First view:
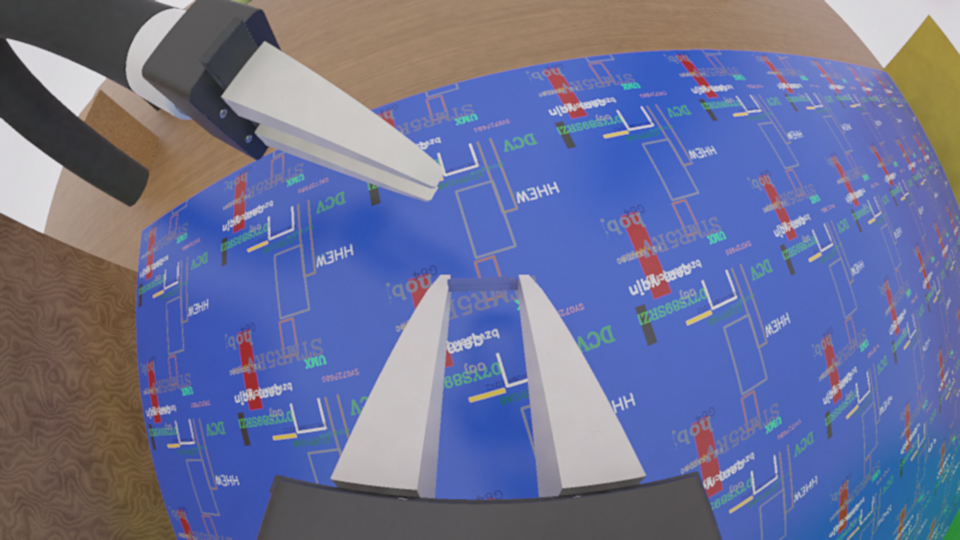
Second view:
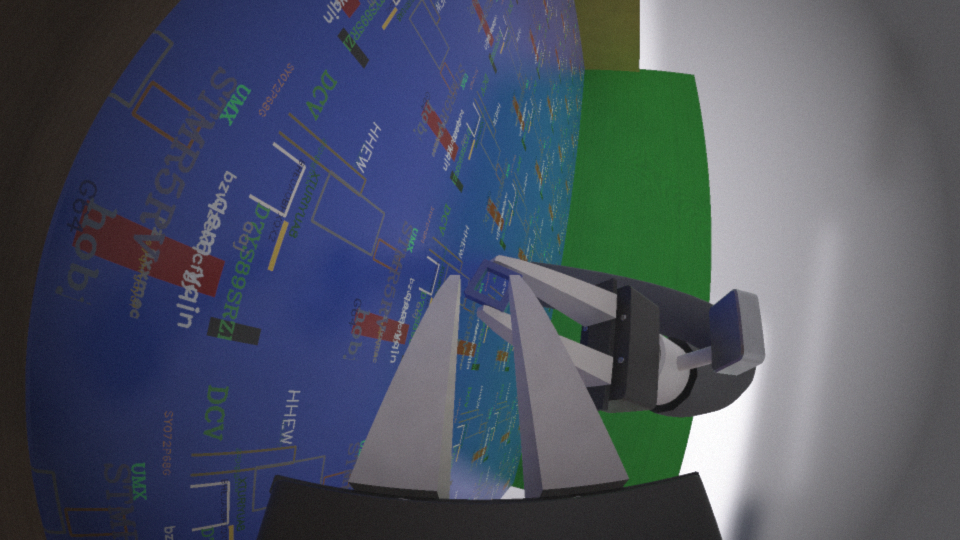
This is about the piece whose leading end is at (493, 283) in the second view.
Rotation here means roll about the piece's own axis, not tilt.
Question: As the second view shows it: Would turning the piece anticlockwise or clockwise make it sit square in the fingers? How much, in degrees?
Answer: Anticlockwise, 15°
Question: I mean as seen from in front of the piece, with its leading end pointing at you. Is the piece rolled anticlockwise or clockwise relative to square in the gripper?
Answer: Clockwise
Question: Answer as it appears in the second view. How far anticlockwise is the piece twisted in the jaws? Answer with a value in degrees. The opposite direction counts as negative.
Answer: -15
